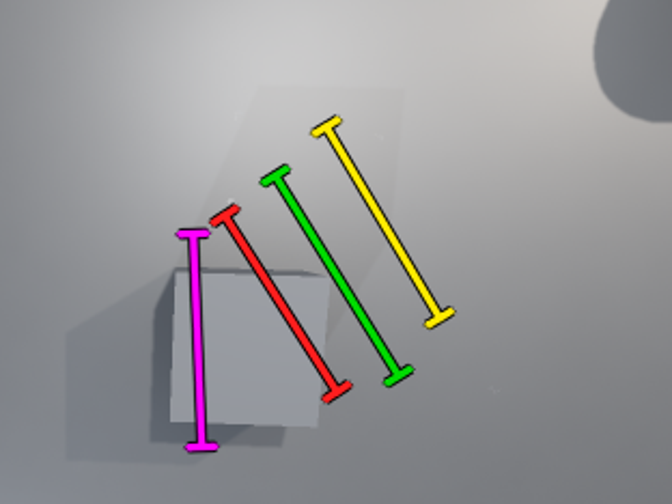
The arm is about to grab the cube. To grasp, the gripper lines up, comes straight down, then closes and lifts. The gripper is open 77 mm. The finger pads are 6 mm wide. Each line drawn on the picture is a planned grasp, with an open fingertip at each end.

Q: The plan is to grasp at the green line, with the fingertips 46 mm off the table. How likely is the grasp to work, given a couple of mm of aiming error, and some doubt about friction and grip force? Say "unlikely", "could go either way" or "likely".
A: unlikely
